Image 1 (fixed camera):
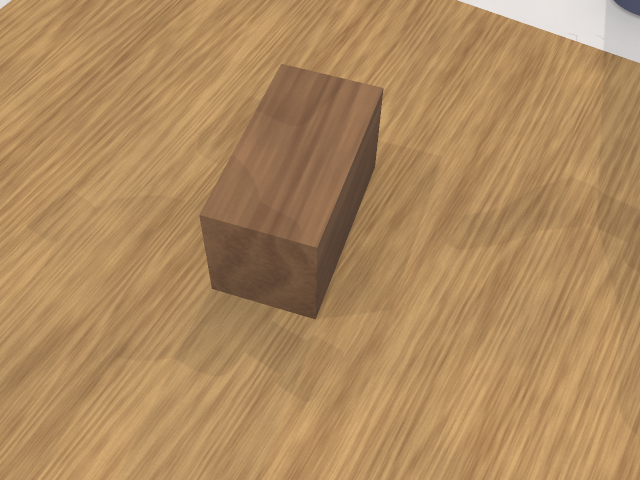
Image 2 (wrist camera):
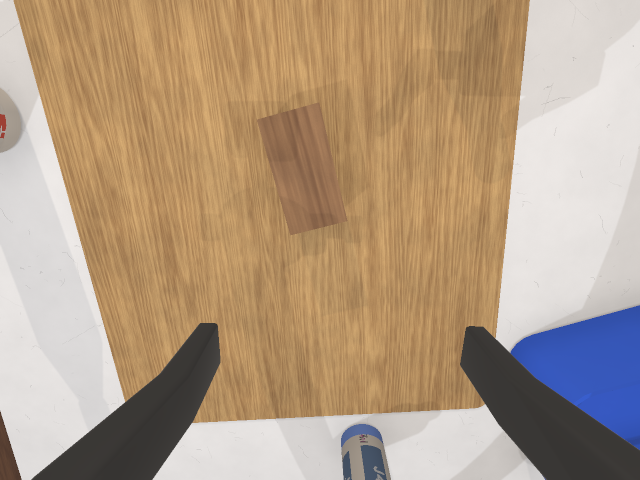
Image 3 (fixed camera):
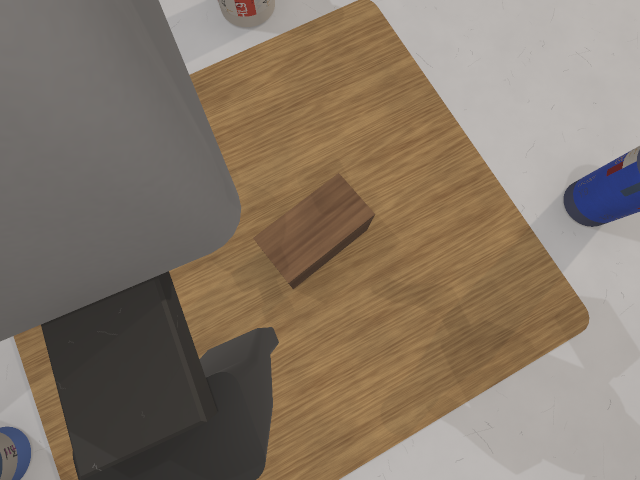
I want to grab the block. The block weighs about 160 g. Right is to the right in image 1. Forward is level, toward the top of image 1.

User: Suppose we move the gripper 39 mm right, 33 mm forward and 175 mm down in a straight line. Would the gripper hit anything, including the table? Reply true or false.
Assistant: true
